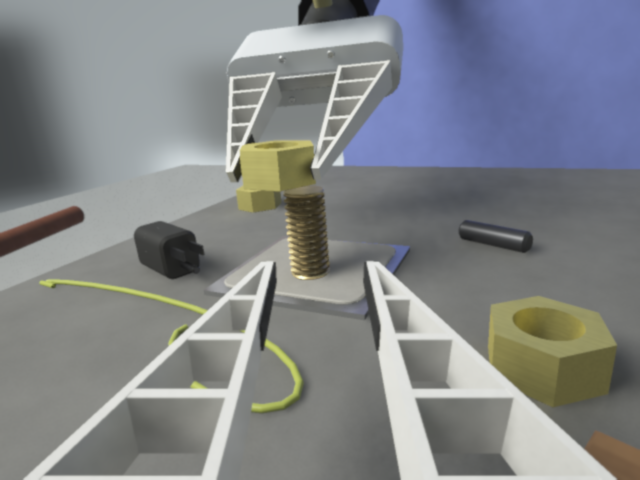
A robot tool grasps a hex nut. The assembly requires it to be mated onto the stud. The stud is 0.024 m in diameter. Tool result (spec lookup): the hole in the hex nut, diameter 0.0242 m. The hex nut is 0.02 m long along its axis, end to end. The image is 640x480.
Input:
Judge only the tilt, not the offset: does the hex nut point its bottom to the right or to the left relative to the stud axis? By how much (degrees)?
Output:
Left, 1°

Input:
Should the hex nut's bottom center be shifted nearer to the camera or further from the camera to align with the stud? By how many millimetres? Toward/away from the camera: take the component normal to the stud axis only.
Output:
Can't tell exactly from this view: probably between 7.0 mm nearer and 4.0 mm further. I'd look again from closer, or from another side.
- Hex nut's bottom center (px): (279, 182)
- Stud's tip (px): (303, 189)
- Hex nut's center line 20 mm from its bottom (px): (276, 146)
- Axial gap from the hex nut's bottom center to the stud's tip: 5.1 mm
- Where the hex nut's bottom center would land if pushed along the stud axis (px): (280, 191)
